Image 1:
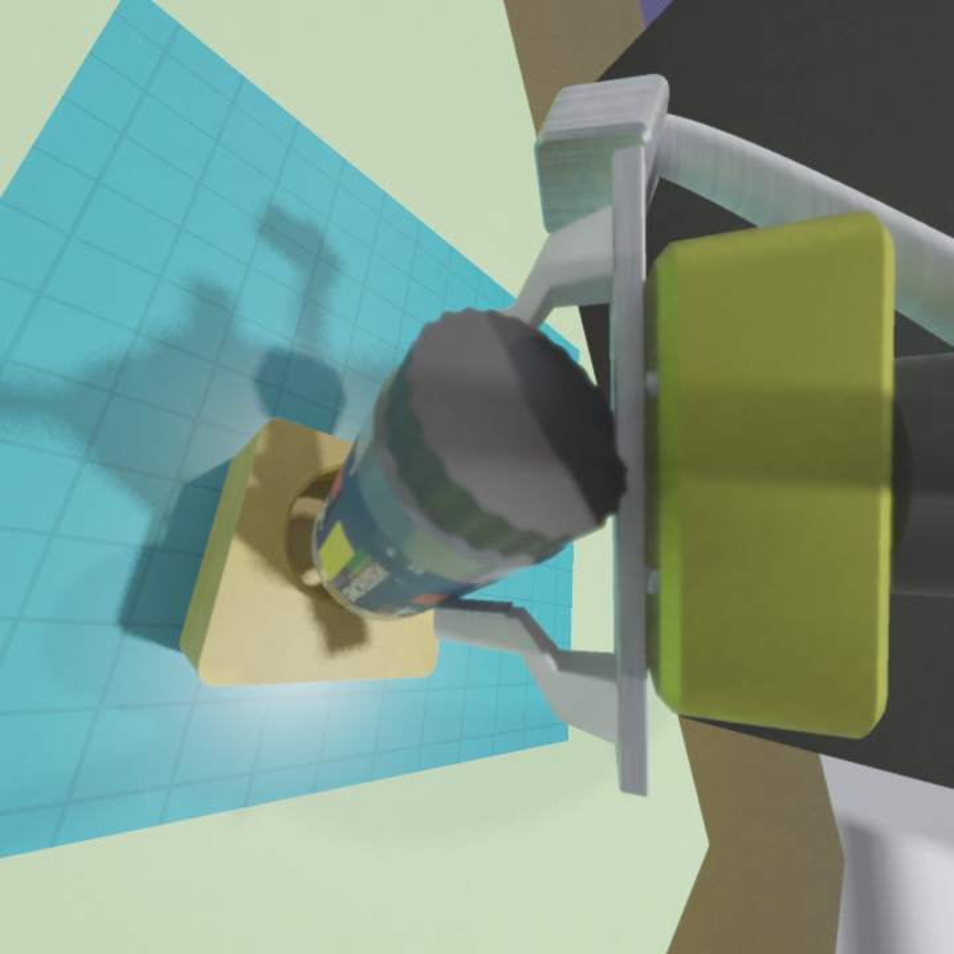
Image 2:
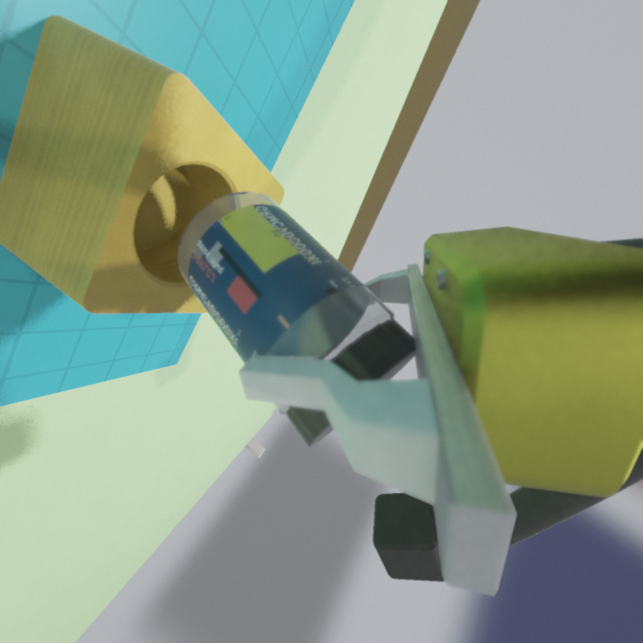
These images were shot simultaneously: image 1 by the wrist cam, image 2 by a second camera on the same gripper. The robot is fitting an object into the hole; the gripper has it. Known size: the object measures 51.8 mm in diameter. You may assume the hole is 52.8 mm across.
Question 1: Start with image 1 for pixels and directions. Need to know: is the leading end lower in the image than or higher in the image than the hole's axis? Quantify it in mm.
6 mm lower

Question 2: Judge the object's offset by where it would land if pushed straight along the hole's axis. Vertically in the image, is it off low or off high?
Low

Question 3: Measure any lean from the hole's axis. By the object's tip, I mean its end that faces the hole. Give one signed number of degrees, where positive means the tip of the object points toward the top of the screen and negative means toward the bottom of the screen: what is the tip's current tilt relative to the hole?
-16

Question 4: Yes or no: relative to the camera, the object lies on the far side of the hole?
Yes

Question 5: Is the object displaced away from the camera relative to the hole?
Yes

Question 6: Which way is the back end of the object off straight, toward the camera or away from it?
Toward the camera, by 9°.
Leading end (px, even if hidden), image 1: [389, 545]
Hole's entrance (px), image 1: [361, 533]
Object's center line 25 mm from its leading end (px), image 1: [415, 521]
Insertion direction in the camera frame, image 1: [-0.65, 0.15, 0.74]
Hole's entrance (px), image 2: [196, 231]
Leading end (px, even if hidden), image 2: [236, 247]
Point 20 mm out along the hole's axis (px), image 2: [231, 253]
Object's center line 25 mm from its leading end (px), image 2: [268, 283]
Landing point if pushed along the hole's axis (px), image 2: [206, 229]
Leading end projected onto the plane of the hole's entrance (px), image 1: [366, 547]
